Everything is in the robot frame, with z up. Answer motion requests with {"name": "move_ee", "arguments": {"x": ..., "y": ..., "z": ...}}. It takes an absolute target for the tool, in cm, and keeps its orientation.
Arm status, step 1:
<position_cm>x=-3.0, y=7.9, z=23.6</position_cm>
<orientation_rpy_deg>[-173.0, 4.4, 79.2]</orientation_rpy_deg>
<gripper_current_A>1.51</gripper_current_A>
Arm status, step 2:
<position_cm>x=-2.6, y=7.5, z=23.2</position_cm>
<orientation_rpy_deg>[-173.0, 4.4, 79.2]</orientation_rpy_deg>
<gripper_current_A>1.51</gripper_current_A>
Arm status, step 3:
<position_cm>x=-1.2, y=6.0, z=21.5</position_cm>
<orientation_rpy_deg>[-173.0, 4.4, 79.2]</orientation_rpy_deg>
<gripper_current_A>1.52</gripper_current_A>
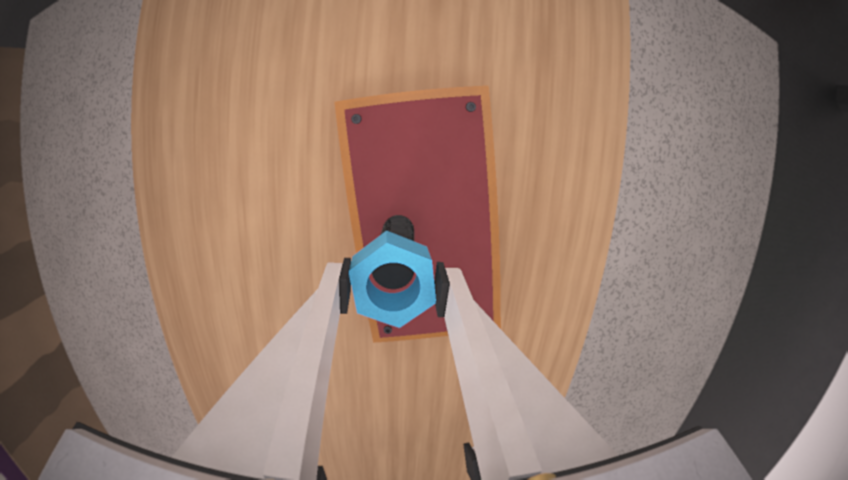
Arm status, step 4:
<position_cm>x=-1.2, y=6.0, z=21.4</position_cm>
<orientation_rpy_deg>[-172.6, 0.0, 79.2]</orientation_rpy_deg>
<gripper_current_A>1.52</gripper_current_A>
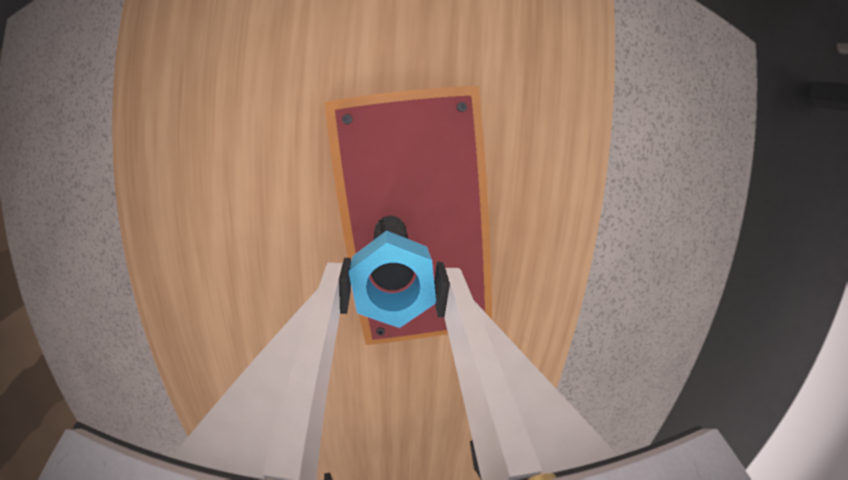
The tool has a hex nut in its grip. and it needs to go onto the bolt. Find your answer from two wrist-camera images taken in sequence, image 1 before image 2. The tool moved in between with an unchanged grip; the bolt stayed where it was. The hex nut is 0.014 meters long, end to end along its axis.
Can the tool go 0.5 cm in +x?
{"name": "move_ee", "arguments": {"x": -0.7, "y": 6.0, "z": 21.4}}
